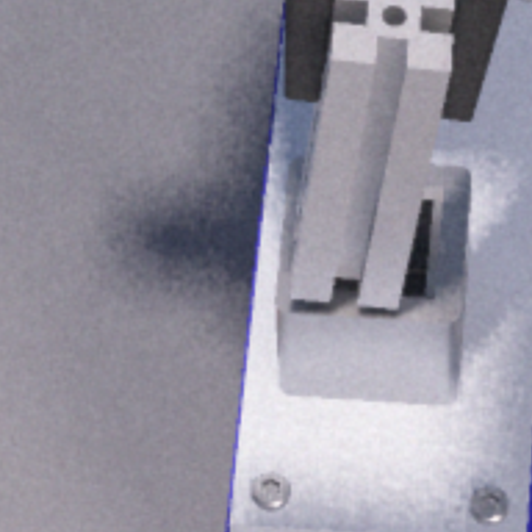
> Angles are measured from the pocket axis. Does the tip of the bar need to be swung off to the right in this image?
Yes.
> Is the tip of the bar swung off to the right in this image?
No.
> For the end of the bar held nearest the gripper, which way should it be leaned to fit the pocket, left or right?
left
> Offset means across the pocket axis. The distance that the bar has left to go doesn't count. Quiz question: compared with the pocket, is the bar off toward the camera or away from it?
Toward it
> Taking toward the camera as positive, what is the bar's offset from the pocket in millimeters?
5.0 mm
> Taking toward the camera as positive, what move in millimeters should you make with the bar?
-5.0 mm
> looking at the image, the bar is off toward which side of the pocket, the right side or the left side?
the left side
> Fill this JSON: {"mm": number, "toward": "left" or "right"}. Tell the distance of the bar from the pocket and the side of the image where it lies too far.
{"mm": 3.8, "toward": "left"}
